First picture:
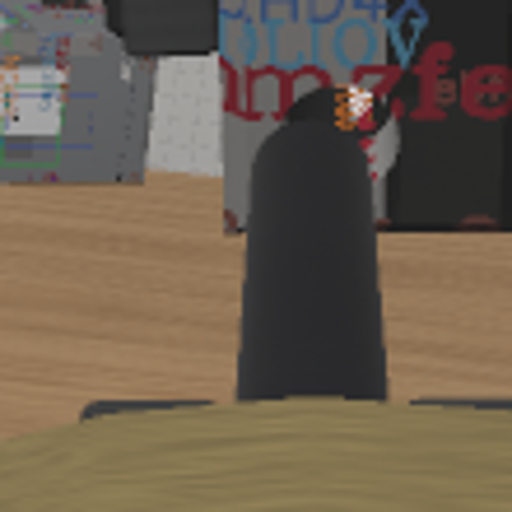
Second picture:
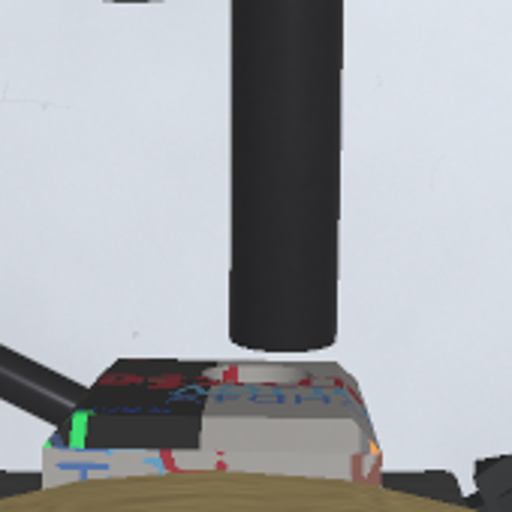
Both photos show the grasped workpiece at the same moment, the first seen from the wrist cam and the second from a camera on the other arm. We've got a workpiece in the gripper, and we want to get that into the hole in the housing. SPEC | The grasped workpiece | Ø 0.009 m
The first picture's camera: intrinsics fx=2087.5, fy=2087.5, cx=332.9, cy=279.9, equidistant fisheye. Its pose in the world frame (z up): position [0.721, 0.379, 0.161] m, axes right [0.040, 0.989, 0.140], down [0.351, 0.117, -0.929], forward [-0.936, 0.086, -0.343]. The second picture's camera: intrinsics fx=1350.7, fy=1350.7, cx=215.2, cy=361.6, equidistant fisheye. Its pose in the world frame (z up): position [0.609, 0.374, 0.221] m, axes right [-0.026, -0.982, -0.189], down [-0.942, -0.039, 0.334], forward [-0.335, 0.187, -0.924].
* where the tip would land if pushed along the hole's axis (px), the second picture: (282, 371)
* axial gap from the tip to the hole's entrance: 2.8 mm
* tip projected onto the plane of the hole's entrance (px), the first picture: (310, 158)
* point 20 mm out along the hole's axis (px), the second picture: (260, 130)
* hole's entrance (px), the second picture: (257, 373)
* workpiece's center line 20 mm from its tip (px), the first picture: (311, 285)
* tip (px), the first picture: (310, 176)
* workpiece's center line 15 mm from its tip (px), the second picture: (285, 159)
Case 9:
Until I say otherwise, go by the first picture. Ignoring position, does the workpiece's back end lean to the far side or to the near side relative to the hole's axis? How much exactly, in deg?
8 deg to the near side
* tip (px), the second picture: (282, 338)
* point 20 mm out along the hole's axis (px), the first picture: (342, 278)
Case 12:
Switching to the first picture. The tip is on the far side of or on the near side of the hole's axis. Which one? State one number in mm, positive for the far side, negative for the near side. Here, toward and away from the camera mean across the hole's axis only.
1.6
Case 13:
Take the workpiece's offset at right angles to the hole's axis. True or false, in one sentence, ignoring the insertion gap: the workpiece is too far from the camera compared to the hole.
True, it is too far from the camera.
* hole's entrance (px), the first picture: (338, 139)
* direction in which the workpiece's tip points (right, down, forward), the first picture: [-0.01, -0.40, 0.92]
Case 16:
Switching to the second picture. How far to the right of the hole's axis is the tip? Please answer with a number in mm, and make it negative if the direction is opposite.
2.1
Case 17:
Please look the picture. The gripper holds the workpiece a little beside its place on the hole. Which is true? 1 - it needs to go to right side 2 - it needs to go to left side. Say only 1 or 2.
2
